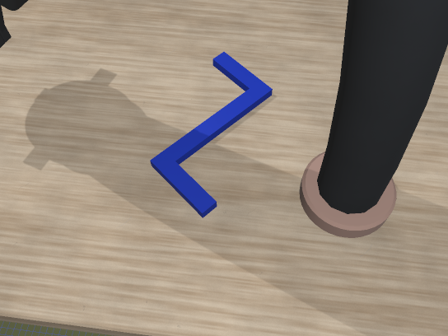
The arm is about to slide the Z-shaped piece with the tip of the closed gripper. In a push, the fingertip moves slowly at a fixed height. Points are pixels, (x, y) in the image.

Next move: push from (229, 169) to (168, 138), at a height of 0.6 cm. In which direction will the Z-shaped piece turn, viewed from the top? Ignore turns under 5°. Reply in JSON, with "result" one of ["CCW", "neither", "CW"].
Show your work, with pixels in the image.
In the image, it goes mostly left.
The center of mass is at (214, 125).
The push's line passes below the center of mass.
Pushing left, below the center of mass, turns it clockwise.
Answer: {"result": "CW"}
